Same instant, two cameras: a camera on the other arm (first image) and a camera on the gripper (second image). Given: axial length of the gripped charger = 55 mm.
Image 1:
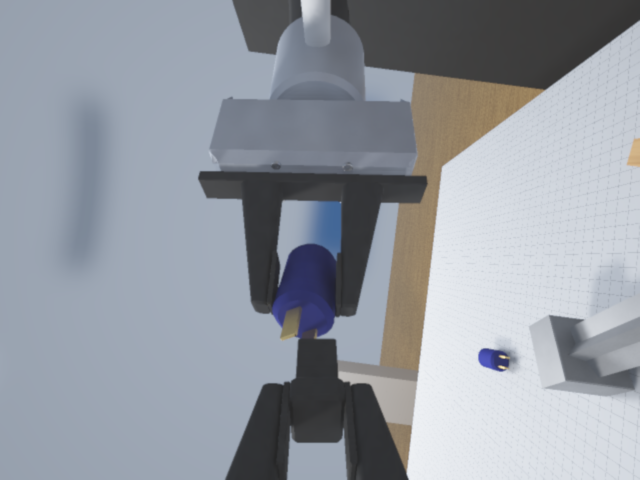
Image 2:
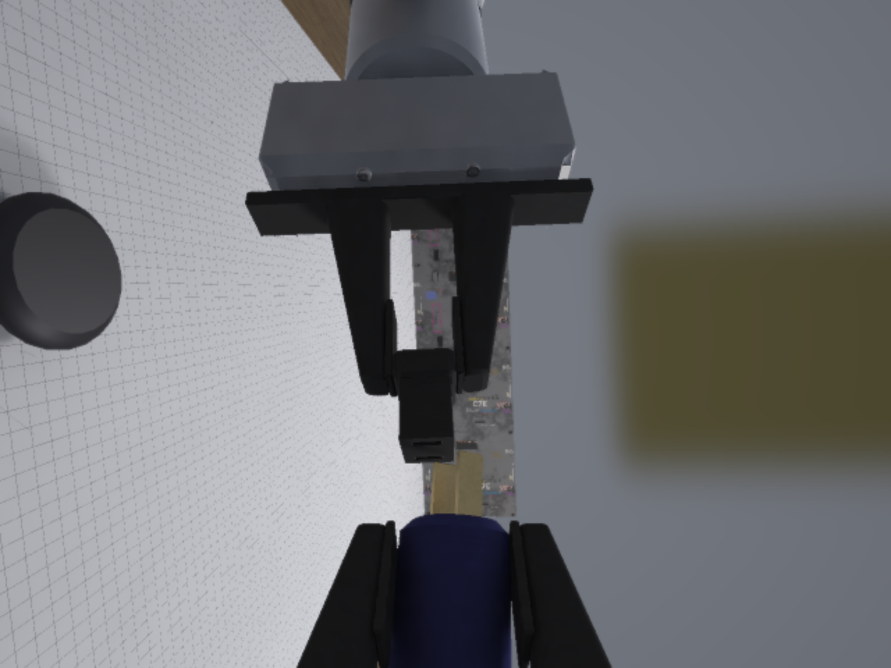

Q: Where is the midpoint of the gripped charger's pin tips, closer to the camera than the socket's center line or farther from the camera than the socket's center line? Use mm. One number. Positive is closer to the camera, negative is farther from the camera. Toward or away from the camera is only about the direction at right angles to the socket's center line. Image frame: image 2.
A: 2
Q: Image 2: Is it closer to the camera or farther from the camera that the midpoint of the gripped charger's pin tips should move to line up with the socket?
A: farther
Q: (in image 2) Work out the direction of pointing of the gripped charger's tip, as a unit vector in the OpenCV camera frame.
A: [0.06, -0.87, 0.49]
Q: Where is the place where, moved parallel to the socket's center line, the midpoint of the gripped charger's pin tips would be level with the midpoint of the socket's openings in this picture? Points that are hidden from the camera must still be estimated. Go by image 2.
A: (456, 447)
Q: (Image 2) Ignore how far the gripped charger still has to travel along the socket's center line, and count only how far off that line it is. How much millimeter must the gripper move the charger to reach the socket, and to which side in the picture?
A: 7 mm to the left
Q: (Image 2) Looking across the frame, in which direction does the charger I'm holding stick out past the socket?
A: To the right.
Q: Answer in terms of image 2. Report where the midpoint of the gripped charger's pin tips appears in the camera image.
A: (457, 458)
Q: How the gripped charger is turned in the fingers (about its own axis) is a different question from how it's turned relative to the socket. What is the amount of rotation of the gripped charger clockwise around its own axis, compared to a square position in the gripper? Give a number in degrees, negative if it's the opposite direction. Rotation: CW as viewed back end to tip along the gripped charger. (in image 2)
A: 29
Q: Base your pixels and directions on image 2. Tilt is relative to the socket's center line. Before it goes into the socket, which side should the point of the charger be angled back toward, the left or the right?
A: It should be angled back toward the left.
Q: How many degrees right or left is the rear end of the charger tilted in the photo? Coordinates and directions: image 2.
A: 6° left.
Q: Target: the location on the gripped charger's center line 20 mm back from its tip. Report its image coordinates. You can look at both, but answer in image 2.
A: (453, 544)
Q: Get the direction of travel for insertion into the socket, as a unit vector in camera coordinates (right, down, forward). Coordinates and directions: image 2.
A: [-0.04, -0.87, 0.50]
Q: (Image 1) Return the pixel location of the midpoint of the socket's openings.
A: (317, 359)
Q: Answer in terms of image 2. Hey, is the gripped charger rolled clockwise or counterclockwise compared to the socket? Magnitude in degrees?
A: 29° clockwise
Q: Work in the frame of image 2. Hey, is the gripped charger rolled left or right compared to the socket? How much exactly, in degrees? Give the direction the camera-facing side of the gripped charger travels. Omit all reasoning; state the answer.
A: 29° right
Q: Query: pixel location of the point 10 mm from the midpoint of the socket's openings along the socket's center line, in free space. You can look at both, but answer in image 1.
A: (317, 338)
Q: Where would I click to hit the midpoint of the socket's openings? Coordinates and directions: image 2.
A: (428, 451)
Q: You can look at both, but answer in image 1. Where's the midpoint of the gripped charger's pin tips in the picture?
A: (297, 349)
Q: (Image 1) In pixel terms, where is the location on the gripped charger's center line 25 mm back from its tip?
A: (305, 303)
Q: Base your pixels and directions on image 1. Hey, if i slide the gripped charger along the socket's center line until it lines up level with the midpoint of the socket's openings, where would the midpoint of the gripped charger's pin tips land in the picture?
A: (296, 355)
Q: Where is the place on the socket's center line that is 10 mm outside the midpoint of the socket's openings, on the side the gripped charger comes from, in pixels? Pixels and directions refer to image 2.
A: (429, 491)
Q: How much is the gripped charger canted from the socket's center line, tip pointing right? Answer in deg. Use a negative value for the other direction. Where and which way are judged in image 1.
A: -6
